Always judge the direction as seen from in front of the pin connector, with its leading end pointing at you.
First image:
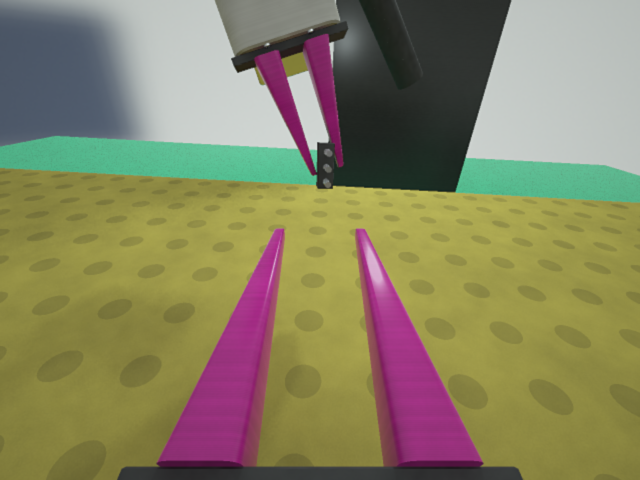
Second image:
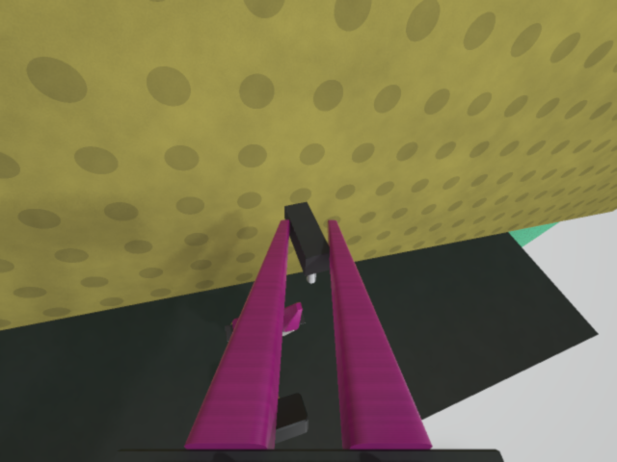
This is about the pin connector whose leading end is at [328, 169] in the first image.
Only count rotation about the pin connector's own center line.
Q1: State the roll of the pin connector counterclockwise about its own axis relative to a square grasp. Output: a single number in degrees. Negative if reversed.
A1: -19
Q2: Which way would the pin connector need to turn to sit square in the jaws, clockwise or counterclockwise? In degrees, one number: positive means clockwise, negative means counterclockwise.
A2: -19
